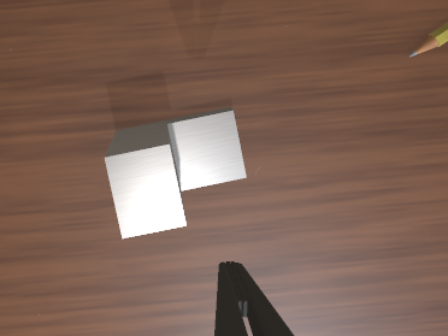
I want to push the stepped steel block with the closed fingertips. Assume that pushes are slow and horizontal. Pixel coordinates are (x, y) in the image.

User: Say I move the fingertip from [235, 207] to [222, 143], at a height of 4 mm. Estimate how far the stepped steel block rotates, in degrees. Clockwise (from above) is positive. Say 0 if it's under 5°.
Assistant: -27
